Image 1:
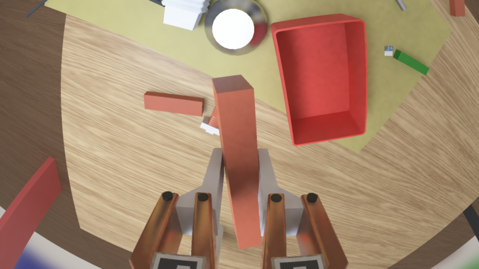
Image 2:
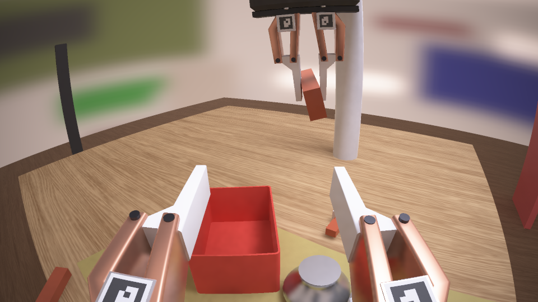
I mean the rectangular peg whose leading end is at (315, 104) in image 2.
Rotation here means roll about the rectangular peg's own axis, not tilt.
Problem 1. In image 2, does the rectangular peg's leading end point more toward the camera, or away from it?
Toward
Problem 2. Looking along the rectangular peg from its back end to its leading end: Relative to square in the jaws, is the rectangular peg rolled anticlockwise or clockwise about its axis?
Clockwise
